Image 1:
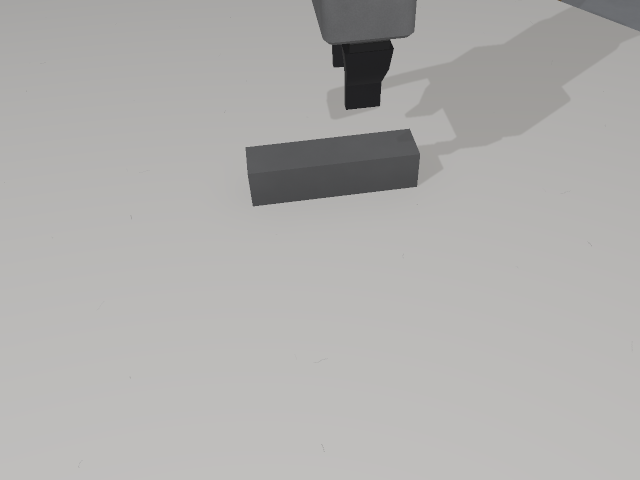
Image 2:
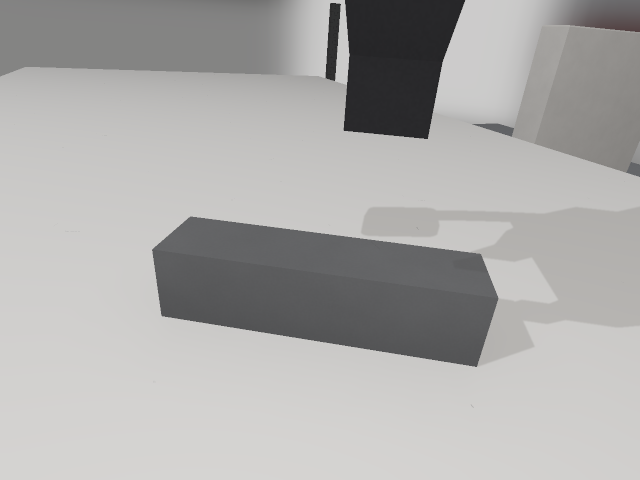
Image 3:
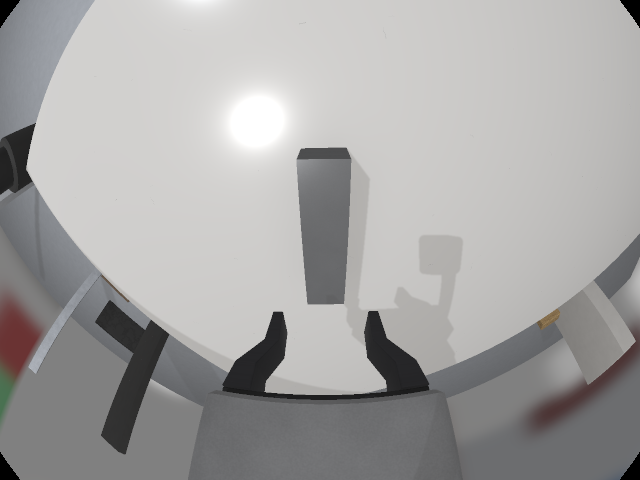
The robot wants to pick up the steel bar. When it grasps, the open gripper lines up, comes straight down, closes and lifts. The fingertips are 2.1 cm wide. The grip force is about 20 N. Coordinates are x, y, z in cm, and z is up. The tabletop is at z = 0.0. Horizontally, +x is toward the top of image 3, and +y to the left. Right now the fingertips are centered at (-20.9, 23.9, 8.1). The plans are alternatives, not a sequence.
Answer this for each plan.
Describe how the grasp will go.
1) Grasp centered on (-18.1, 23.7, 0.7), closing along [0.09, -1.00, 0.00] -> It's held firmly, and lifts cleanly.
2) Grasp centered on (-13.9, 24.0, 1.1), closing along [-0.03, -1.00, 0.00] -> It swings in the fingers, since they grip too far from its center of mass.
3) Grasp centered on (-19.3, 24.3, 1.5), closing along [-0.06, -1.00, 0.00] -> It's held firmly, and lifts cleanly.
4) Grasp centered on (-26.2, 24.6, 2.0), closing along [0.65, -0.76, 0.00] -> A finger hits the steel bar on the way in.
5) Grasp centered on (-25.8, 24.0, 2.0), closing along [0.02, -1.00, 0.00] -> It swings in the fingers, since they grip too far from its center of mass.
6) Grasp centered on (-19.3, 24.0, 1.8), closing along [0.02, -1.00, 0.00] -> It's held firmly, and lifts cleanly.
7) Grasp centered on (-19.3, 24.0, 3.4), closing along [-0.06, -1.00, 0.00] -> The fingers miss it, and close on air.
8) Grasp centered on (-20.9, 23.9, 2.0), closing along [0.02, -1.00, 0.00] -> It's held firmly, and lifts cleanly.
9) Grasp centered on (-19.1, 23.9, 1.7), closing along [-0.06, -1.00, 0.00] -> It's held firmly, and lifts cleanly.
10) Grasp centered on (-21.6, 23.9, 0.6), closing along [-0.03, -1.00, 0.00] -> It's held firmly, and lifts cleanly.
